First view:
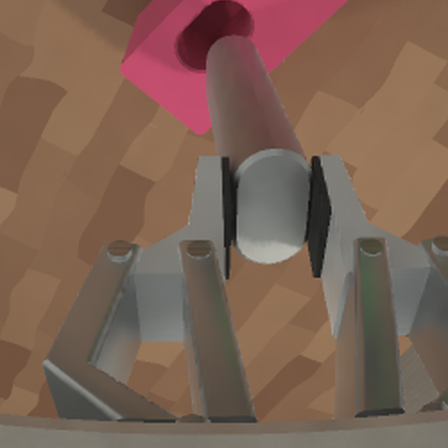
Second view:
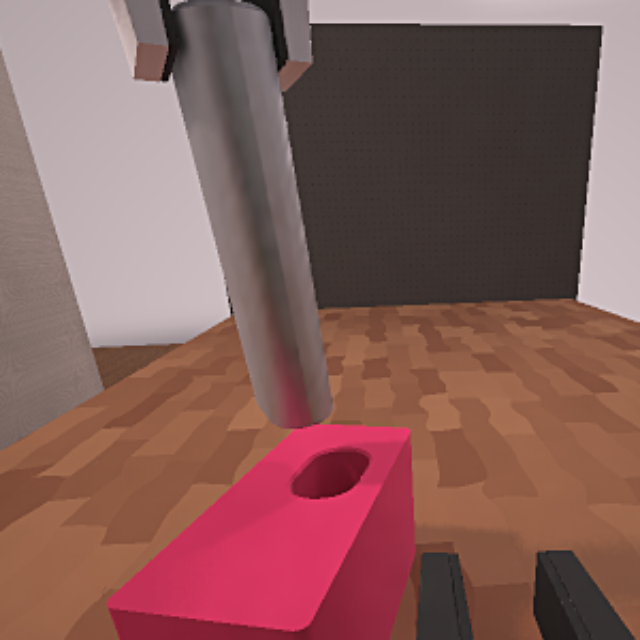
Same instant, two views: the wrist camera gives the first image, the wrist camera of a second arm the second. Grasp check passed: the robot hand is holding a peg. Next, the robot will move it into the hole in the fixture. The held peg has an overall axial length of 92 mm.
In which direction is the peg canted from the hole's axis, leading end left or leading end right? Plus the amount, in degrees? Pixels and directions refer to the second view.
right, 3°
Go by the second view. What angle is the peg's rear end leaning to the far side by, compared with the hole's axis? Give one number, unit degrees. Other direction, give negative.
-7
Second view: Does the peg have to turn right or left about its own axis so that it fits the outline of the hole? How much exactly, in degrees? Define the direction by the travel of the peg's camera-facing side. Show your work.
Across its leading end, its midline runs from [268, 414] to [320, 399]
Matched to the hole, that would run from [269, 405] to [320, 407]
So it's rolled about 42° right
Answer: left, 42°
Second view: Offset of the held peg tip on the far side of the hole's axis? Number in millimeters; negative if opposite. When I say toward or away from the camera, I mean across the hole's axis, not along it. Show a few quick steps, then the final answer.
The second view: leading end at [294, 406], hole at [331, 470]
The first view: leading end at [232, 76], hole at [213, 36]
Let g be the gap along the axis, d the offset away from the second view's camera, and s the offset to the right in the second view
s ≈ -8.7 mm
In the second view it looks 20.8 mm out along the axis: 0.89 g + 0.45 d + 0.01 s = 20.8
In the first view it looks 14.1 mm out along the axis: 0.38 g + 0.89 d - 0.24 s = 14.1
Solving: g = 21.2 mm, d = 4.4 mm
Answer: 4.4
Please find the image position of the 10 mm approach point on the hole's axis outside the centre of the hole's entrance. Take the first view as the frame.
[213, 46]
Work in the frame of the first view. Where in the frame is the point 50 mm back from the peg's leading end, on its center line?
[250, 135]
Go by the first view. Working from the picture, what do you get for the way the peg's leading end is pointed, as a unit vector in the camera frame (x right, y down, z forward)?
[-0.06, -0.40, 0.91]
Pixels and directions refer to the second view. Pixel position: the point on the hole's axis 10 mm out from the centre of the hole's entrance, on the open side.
[328, 441]
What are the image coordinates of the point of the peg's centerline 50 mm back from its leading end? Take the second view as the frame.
[257, 233]
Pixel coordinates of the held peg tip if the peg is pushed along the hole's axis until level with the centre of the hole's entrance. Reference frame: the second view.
[303, 467]
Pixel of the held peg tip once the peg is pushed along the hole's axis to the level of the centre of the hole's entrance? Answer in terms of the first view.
[231, 52]
